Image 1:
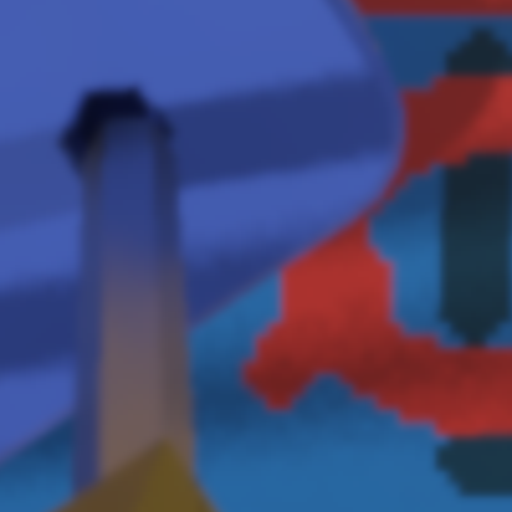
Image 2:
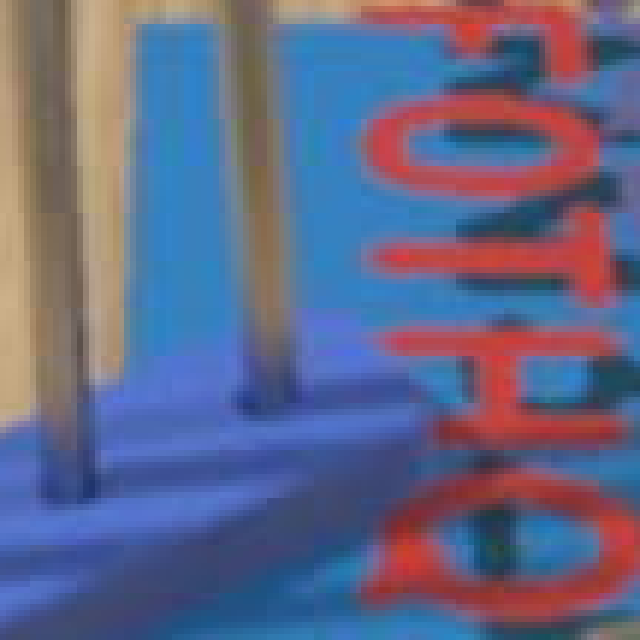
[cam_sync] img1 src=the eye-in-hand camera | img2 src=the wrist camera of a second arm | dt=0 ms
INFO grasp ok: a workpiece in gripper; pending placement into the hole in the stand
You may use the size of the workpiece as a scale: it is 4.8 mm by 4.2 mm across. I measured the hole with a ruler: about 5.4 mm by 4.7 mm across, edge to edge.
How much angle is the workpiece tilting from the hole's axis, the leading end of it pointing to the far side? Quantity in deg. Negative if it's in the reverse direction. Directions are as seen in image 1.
-1

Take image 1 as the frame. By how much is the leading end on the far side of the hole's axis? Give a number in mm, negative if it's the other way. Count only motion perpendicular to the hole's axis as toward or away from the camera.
1.0

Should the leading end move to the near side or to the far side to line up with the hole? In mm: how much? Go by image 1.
1.0 mm to the near side

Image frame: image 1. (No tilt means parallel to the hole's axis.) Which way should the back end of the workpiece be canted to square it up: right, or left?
It should be canted right.

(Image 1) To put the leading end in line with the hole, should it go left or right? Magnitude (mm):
0.5 mm left

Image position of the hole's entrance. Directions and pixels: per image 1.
(115, 137)

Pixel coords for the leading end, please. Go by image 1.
(129, 156)

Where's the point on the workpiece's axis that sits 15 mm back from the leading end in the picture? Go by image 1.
(131, 279)

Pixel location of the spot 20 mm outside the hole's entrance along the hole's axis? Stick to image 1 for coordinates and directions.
(140, 292)

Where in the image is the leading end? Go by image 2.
(273, 402)

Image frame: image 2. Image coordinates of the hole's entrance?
(264, 398)

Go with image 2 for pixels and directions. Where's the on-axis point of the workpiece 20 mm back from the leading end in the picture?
(259, 228)

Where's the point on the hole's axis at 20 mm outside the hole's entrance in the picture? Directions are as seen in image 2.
(264, 220)

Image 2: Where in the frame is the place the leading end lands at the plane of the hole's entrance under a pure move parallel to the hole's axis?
(273, 404)

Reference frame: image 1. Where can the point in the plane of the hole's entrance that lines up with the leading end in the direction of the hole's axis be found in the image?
(129, 155)
